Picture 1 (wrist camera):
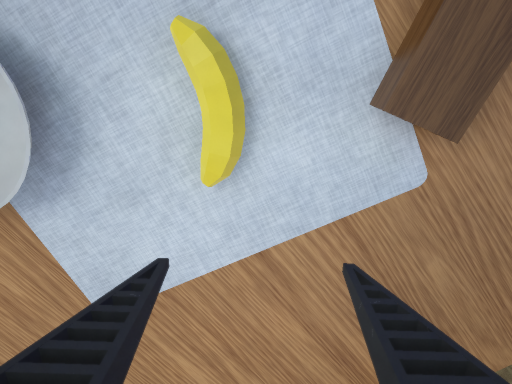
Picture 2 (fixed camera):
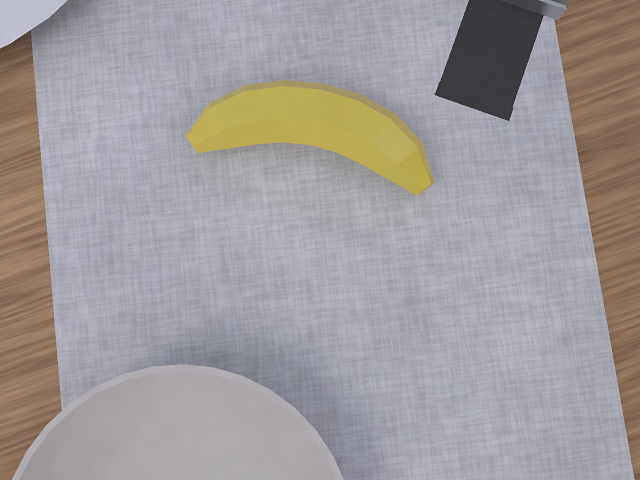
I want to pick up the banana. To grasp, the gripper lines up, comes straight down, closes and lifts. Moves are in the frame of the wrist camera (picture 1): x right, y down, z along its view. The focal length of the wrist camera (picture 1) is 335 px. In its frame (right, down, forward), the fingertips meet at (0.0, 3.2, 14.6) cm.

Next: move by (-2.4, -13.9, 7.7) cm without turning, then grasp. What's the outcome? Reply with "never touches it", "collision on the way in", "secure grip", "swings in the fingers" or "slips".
slips

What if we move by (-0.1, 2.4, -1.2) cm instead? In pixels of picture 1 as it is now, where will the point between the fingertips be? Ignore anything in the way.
(252, 331)

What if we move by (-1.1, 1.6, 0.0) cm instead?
(229, 300)

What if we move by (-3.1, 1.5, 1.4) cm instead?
(192, 288)

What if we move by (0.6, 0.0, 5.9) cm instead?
(265, 243)
